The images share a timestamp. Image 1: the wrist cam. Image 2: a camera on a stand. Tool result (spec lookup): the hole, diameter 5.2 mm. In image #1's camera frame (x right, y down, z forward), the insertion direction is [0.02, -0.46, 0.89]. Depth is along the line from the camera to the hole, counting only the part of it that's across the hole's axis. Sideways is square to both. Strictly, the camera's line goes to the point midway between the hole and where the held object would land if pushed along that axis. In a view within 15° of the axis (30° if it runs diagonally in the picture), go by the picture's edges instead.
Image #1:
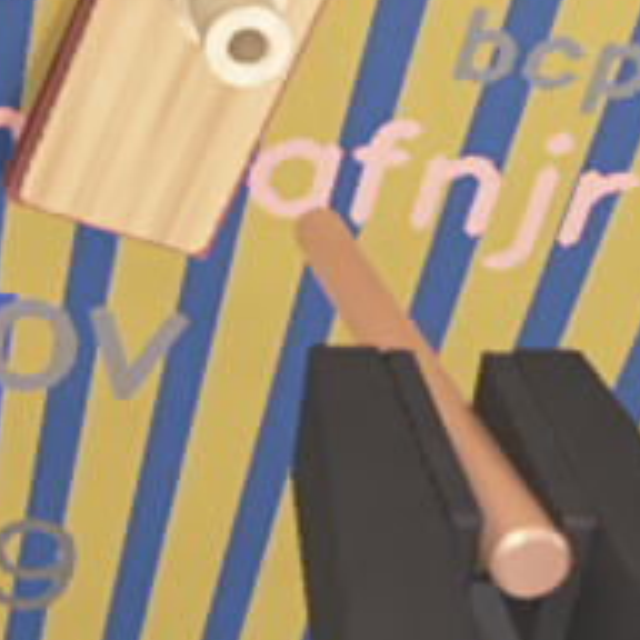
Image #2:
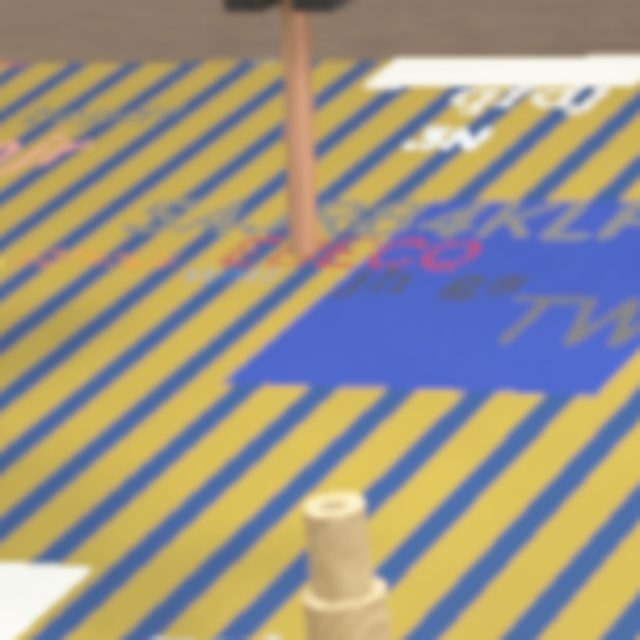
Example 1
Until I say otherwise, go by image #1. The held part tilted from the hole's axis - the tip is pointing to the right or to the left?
Left
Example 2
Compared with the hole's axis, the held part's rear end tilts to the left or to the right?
Right
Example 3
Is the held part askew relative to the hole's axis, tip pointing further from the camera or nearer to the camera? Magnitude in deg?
10.3° further
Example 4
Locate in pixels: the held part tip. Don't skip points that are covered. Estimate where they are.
(317, 229)
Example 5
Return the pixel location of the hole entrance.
(248, 48)
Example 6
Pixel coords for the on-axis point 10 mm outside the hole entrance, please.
(260, 82)
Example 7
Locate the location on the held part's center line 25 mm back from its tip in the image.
(376, 322)
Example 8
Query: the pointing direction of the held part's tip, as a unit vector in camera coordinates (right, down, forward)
[0.02, -0.28, 0.96]
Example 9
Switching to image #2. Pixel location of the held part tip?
(303, 255)
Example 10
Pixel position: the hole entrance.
(333, 503)
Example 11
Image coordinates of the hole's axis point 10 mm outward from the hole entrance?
(326, 449)
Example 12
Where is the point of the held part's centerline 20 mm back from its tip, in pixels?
(299, 139)
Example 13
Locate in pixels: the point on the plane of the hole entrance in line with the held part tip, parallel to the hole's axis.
(333, 503)
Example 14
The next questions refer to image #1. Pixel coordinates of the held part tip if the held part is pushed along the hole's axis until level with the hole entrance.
(248, 47)
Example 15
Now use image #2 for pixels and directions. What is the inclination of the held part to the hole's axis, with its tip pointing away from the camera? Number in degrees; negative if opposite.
-10.0
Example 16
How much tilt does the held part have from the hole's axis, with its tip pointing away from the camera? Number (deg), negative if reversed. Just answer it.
-10.0
